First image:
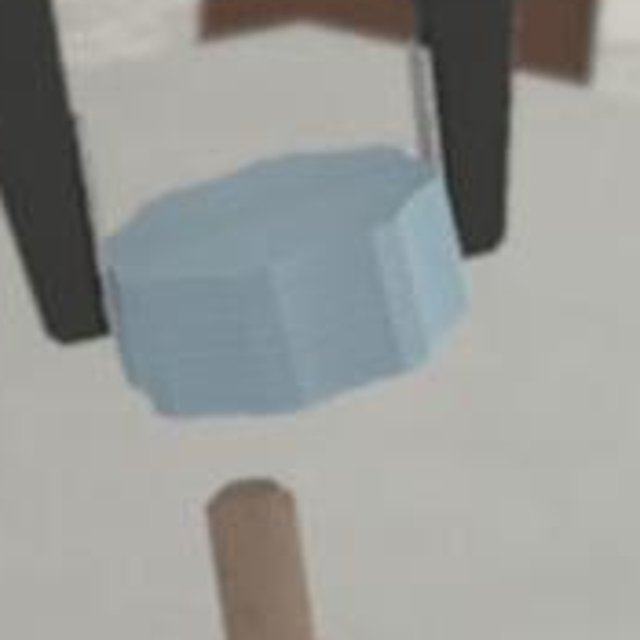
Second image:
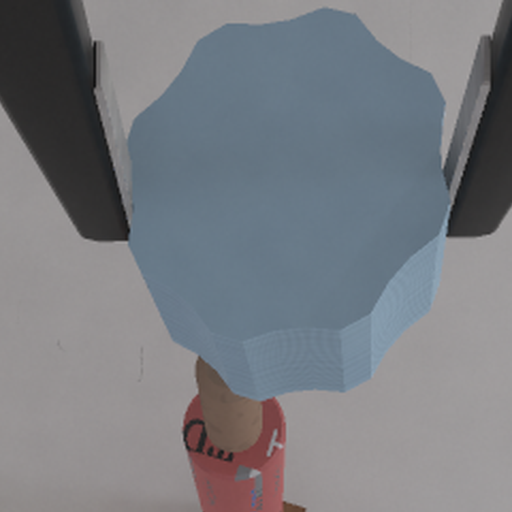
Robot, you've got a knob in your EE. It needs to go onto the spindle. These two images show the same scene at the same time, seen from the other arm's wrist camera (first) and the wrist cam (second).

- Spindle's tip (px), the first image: (247, 489)
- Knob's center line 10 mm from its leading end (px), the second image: (287, 203)
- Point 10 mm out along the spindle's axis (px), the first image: (233, 393)

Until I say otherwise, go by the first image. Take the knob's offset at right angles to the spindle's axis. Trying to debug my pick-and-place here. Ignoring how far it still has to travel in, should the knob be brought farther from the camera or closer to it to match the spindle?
Closer

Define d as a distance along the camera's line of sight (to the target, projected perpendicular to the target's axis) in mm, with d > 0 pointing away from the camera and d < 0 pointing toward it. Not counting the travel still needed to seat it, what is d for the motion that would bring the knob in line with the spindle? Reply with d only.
-9
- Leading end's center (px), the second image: (295, 260)
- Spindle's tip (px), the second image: (227, 365)
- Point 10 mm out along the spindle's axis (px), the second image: (223, 324)
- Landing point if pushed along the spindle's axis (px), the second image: (293, 309)
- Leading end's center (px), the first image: (298, 345)
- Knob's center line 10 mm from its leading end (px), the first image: (273, 253)
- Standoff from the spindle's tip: 11 mm

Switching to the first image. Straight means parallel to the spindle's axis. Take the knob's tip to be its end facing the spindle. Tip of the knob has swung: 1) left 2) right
2

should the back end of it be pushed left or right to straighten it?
right
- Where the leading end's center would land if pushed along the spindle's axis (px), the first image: (312, 445)

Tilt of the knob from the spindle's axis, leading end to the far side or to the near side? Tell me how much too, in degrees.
1° to the far side

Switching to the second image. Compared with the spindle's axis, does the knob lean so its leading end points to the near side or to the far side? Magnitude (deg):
0°
